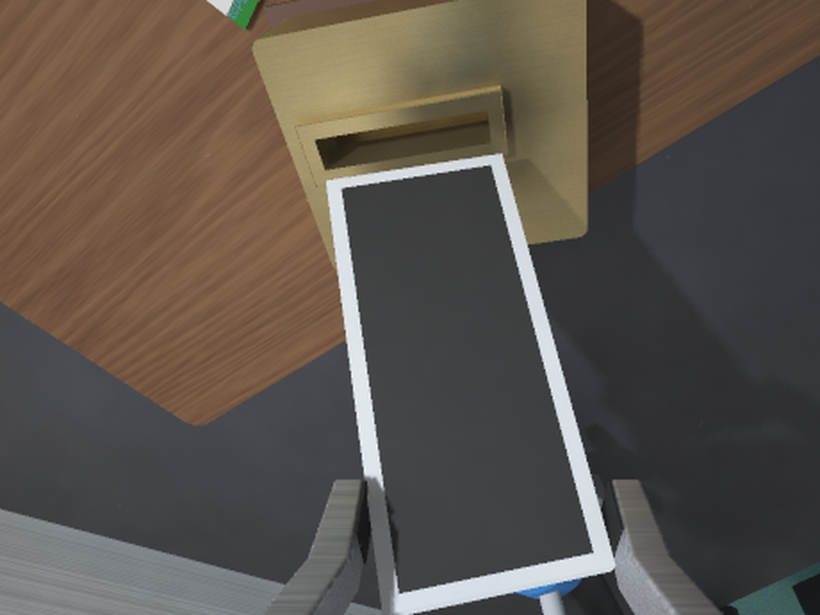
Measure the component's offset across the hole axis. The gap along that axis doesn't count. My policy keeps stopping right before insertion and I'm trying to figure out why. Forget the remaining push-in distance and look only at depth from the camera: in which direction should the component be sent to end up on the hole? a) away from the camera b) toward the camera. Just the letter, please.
b
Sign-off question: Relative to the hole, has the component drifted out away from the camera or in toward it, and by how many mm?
Out away from the camera, 4.9 mm
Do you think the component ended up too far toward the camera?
No
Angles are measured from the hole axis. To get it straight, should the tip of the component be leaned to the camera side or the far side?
Lean it 24° to the far side.
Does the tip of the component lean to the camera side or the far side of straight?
It leans to the camera side, by 24°.
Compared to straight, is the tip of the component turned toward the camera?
Yes
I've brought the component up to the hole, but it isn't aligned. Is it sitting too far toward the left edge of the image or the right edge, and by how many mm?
The right edge, 6.2 mm
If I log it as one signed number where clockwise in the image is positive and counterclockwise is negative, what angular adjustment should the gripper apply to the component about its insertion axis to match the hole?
-6°
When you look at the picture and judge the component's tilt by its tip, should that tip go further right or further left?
The tip should go further right.
